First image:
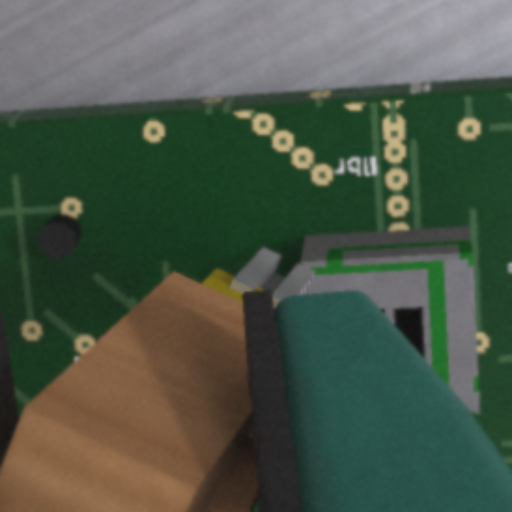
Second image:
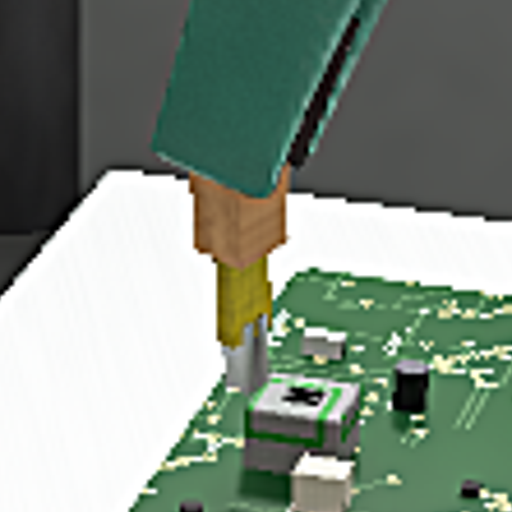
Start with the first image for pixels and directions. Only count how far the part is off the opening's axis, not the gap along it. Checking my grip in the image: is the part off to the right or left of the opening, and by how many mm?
Left, 9 mm

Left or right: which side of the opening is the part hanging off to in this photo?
left

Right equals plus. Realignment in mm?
9 mm

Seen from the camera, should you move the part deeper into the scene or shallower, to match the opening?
Deeper

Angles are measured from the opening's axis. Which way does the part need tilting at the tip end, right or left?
Left

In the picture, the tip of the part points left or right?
right

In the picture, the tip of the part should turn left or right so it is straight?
left

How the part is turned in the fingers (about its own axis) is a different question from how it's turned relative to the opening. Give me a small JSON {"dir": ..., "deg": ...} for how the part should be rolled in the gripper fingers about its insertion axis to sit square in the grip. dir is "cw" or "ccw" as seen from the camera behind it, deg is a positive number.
{"dir": "ccw", "deg": 27}

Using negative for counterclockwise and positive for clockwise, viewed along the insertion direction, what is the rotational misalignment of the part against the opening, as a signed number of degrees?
+26°

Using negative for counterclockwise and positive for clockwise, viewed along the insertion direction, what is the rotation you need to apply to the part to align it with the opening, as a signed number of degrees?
-26°

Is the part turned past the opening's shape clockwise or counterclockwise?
clockwise
